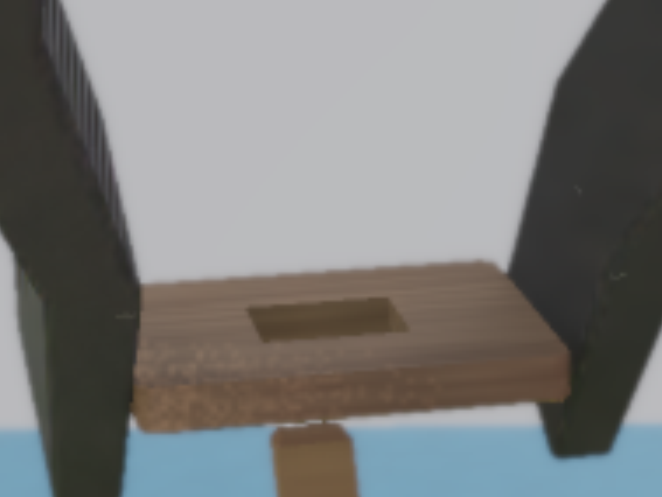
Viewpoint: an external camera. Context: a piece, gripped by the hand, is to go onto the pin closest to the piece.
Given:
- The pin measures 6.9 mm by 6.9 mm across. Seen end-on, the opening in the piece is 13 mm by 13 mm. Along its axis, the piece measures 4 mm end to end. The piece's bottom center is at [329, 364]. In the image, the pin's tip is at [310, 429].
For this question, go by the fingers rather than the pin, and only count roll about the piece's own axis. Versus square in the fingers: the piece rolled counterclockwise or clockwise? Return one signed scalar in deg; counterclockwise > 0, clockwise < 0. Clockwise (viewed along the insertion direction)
-5
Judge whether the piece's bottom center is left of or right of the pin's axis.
Right
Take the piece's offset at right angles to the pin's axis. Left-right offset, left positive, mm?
-2 mm
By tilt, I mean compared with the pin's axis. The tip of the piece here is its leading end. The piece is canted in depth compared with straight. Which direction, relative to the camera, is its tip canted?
Away from the camera
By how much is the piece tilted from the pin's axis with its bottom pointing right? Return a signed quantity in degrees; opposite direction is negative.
-3
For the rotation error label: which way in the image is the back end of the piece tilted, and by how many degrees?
Right, 3°
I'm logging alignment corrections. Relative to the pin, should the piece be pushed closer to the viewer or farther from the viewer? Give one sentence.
It should be pushed farther from the viewer.
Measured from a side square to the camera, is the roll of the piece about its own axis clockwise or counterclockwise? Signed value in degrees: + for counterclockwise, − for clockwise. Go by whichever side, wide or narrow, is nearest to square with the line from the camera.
+7
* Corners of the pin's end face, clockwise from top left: [276, 427], [336, 421], [343, 430], [283, 437]
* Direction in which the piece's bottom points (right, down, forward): [0.00, 0.93, 0.36]
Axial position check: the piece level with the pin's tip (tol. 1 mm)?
No
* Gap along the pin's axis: 7 mm
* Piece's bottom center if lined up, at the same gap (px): [301, 358]
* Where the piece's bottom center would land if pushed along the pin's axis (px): [338, 436]
